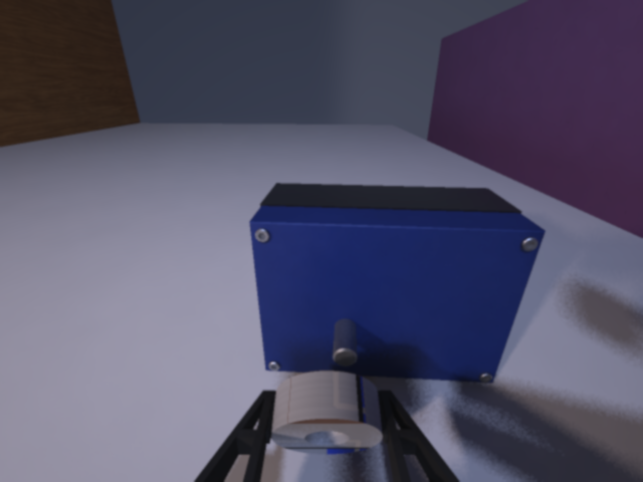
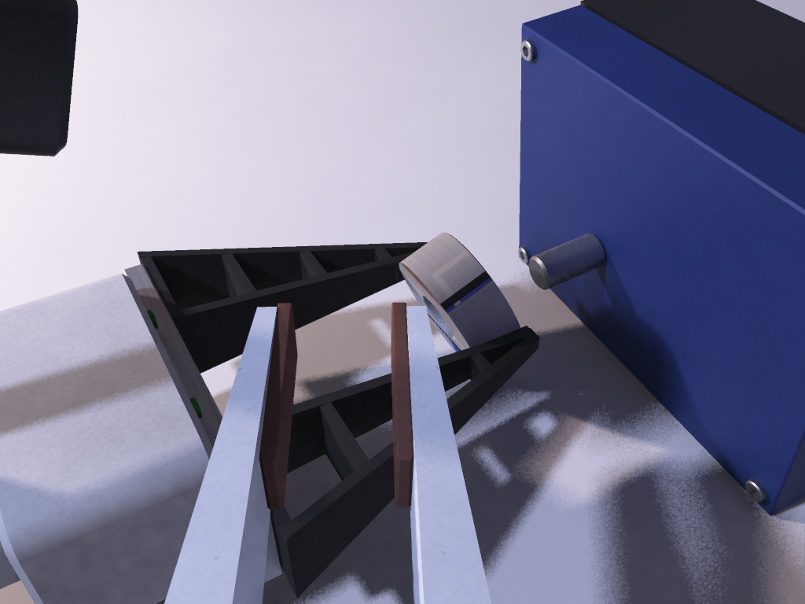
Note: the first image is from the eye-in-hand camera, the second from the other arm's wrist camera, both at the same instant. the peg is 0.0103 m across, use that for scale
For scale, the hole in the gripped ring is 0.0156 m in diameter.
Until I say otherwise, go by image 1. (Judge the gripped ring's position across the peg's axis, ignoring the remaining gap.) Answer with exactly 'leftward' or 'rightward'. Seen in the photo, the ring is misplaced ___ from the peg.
leftward
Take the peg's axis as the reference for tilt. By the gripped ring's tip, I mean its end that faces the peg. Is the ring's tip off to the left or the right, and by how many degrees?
The left, 4°
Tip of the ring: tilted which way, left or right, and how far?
4° to the left
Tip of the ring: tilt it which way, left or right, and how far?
4° to the right
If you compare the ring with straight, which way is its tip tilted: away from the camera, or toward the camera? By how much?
Toward the camera, 16 degrees
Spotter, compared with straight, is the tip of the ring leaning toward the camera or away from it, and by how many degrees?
Toward the camera, 16°
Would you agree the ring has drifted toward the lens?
No
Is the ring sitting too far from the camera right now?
Yes
